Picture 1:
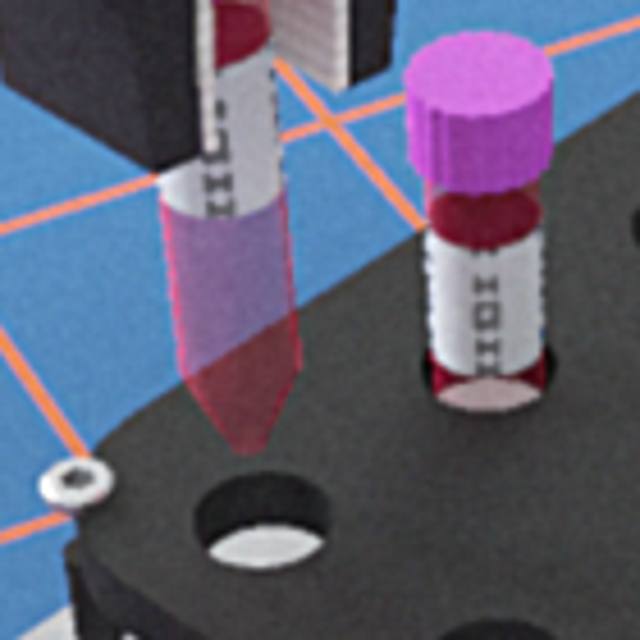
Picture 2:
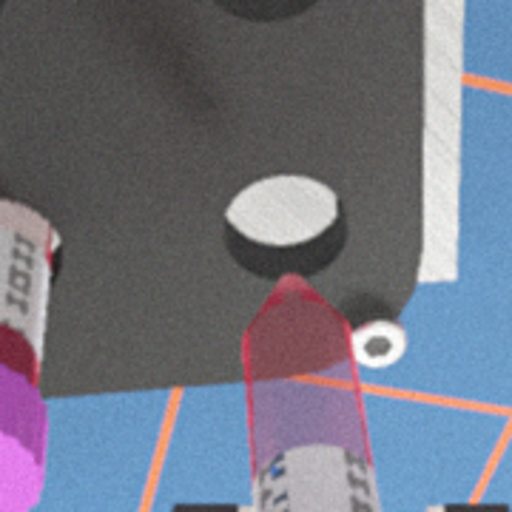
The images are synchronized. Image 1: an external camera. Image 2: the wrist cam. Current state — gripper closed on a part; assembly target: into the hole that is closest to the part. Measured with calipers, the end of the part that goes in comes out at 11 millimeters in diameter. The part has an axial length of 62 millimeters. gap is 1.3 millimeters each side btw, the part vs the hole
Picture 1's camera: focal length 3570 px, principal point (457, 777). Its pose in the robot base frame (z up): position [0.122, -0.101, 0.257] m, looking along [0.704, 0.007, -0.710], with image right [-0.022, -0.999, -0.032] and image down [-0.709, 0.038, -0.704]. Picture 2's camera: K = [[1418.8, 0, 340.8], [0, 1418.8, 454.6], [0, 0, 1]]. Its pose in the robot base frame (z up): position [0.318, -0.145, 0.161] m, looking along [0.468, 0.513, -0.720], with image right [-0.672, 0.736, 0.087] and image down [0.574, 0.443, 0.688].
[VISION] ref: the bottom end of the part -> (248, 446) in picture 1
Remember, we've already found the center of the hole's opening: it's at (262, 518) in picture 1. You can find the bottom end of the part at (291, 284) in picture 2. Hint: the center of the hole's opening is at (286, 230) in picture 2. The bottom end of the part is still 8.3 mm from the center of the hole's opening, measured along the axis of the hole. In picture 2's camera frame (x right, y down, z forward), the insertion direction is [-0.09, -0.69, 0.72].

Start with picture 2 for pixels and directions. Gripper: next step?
Shift the part 1.1 mm toward the viewer. Then push it straight in.
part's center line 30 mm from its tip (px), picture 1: (222, 185)
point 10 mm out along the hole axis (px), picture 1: (255, 437)
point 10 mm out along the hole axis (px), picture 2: (291, 286)
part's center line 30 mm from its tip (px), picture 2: (313, 486)
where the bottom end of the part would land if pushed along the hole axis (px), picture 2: (286, 239)
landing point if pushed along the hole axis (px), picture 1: (255, 513)
